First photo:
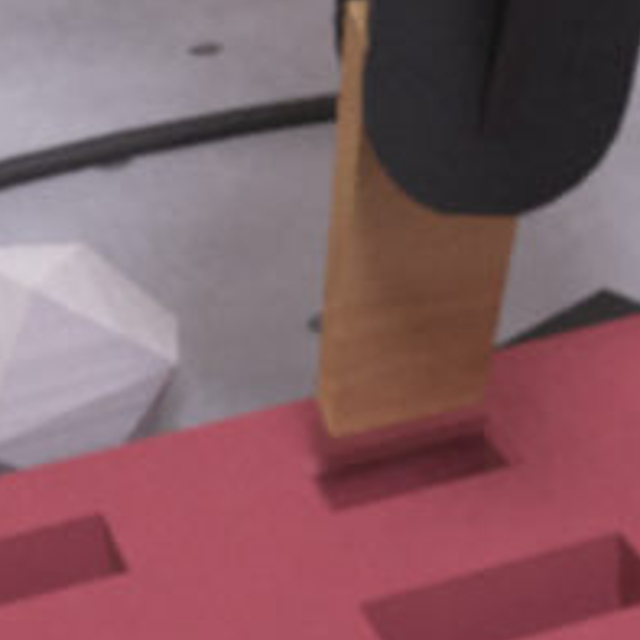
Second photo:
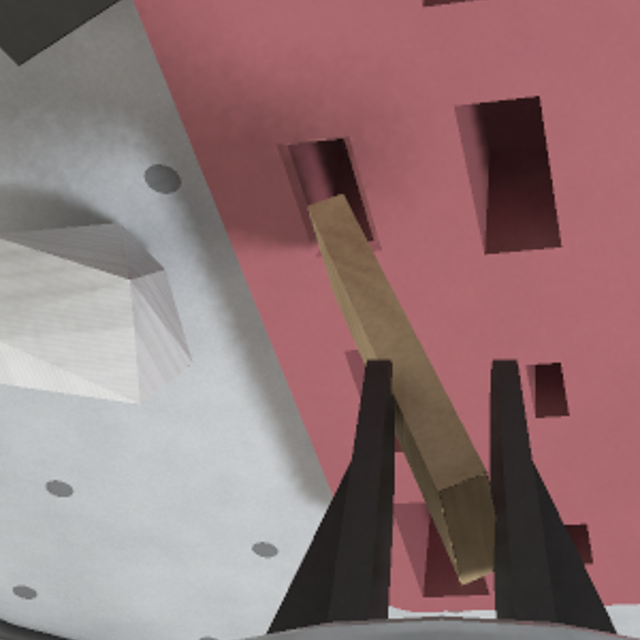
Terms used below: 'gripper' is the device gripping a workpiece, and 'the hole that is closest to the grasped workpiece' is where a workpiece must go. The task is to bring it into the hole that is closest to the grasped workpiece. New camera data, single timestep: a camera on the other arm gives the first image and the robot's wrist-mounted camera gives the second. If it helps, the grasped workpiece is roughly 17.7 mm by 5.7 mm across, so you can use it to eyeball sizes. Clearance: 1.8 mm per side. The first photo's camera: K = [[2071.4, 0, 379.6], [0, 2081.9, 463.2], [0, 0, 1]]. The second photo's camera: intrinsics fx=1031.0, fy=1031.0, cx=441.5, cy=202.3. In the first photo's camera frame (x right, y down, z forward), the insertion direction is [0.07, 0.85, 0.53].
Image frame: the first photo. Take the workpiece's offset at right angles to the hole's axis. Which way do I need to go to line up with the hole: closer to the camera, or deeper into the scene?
Deeper into the scene.
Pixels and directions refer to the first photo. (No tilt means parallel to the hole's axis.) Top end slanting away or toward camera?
toward
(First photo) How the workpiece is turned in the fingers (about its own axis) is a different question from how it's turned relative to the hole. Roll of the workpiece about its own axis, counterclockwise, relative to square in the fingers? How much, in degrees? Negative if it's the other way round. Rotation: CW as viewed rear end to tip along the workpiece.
9
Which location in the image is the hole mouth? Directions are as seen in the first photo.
(411, 462)
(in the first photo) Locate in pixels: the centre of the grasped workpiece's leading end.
(399, 400)
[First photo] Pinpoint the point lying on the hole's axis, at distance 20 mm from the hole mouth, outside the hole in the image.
(399, 306)
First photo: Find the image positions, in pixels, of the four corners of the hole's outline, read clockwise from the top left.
(310, 466), (482, 421), (513, 459), (337, 506)
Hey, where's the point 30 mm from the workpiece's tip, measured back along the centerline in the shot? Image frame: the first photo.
(424, 216)
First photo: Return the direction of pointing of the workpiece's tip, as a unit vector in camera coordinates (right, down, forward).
[-0.07, 0.57, 0.82]
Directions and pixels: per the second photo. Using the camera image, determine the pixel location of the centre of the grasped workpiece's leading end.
(337, 244)
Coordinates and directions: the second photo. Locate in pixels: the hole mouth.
(331, 199)
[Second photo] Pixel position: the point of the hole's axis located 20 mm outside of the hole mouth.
(310, 283)
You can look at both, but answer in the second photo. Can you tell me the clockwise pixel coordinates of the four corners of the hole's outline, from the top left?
(286, 149), (342, 142), (373, 245), (320, 251)
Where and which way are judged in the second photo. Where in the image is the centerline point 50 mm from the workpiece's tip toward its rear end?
(450, 482)
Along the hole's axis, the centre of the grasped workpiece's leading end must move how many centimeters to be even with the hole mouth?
0.98 cm
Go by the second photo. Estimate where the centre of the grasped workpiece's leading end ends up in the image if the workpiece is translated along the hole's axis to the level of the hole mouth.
(346, 205)
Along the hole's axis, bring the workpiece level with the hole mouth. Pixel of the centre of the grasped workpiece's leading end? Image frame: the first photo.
(405, 475)
